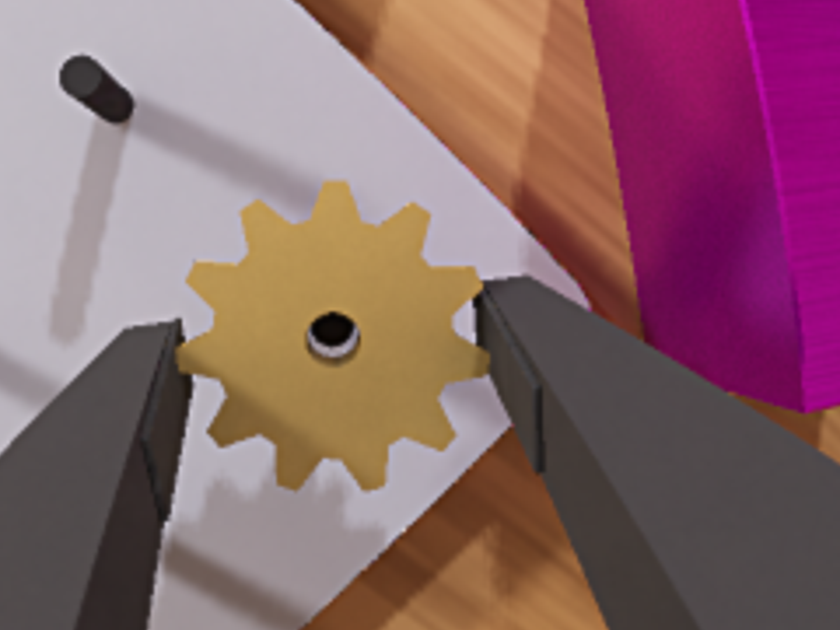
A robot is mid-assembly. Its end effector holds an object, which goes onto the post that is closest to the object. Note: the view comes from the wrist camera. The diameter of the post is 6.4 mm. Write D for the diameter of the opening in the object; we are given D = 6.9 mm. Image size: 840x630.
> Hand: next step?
Move the object 0.8 mm up in the image. Then push it straight on.
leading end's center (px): (333, 331)
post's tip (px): (332, 324)
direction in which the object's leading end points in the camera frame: [-0.01, -0.12, 0.99]
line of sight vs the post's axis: 3°
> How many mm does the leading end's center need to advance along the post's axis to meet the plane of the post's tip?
Hard to tell when looking along the axis: roughly 0 to 12 mm. A look from the side would settle it.
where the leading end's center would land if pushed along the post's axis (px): (332, 330)
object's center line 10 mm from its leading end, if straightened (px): (333, 335)
